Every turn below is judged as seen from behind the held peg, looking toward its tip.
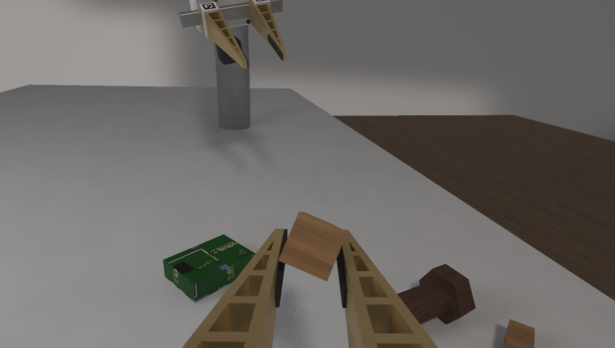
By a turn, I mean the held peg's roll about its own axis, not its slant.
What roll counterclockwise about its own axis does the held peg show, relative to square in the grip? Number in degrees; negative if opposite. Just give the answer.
-23
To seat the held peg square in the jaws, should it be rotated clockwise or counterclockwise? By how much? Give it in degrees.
Counterclockwise, 23 deg
